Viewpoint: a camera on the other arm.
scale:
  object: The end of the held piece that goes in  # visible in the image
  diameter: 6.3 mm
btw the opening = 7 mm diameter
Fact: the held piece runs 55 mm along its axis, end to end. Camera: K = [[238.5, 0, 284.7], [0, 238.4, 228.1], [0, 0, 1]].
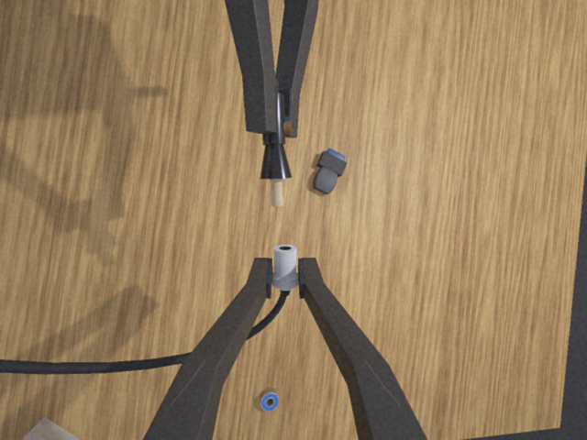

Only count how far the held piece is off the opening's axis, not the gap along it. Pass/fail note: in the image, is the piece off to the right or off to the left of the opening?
Off to the left
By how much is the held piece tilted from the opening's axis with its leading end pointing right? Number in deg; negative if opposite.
2
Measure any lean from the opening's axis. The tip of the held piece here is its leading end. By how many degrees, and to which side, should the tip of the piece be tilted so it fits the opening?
2° to the left
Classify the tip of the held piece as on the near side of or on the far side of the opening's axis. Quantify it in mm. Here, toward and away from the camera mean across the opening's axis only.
Near side, 2.2 mm
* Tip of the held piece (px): (277, 205)
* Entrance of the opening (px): (285, 248)
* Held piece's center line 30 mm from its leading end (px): (274, 148)
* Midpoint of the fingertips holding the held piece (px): (274, 134)
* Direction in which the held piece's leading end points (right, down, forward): [0.04, 0.97, 0.23]
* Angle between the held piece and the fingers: 4°
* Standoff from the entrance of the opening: 25.5 mm
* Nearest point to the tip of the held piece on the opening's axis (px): (285, 205)
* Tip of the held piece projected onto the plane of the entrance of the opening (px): (277, 249)
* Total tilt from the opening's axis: 3°
